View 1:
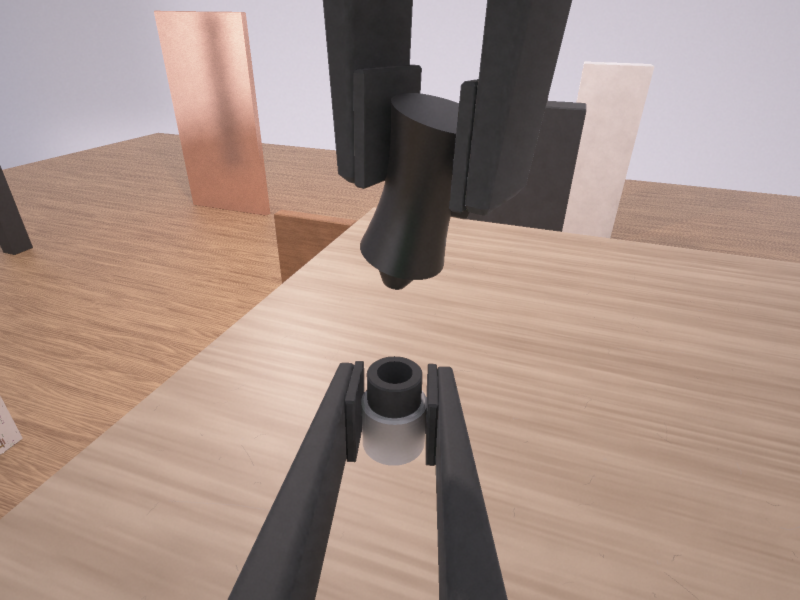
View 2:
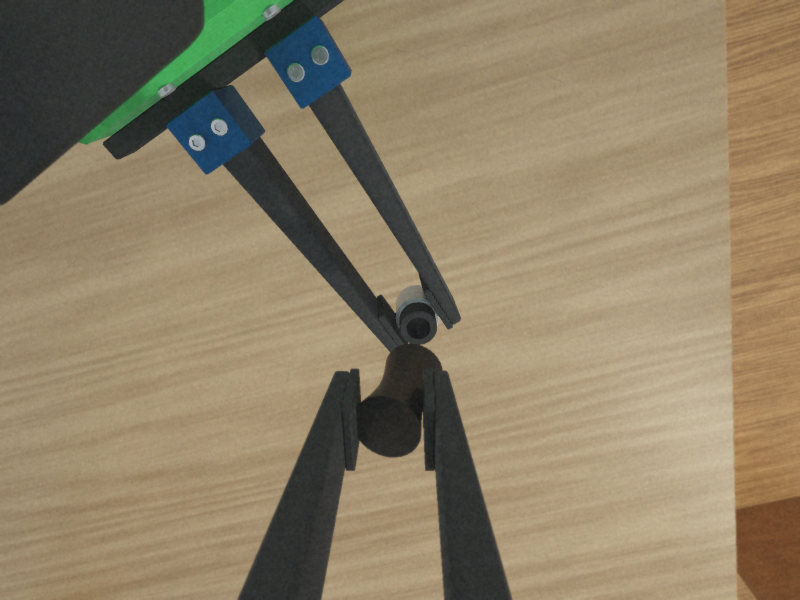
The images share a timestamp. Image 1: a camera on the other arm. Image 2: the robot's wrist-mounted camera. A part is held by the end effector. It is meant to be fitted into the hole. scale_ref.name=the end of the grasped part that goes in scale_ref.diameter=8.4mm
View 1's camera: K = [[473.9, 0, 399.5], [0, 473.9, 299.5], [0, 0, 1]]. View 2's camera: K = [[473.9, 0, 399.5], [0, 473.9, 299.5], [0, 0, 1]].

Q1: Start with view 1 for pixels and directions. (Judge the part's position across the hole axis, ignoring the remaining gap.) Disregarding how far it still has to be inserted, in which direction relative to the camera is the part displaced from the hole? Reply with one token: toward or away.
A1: toward

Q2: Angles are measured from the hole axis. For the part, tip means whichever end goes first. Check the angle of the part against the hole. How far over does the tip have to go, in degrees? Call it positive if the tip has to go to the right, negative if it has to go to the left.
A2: +12°

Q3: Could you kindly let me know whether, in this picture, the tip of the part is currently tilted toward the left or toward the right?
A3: The tip is tilted toward the left.

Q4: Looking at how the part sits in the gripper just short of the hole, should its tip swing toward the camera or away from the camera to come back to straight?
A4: Its tip should swing 9° toward the camera.

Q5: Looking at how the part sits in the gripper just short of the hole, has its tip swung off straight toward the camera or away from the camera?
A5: Its tip has swung 9° away from the camera.
